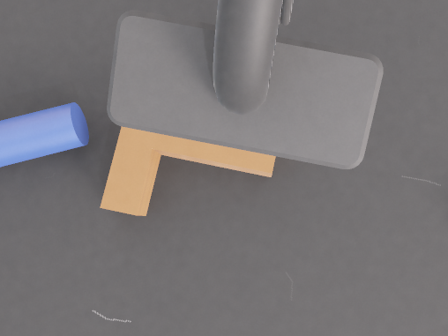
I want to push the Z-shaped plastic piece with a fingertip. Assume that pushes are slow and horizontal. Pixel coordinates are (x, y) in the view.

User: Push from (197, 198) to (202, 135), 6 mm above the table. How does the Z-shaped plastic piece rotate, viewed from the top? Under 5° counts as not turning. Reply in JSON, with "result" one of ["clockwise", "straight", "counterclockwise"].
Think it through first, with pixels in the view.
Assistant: In the view, it goes mostly up.
The center of mass is at (200, 143).
The push's line passes through the center of mass.
Pushing up, through the center of mass, slides it with almost no turn.
Answer: {"result": "straight"}
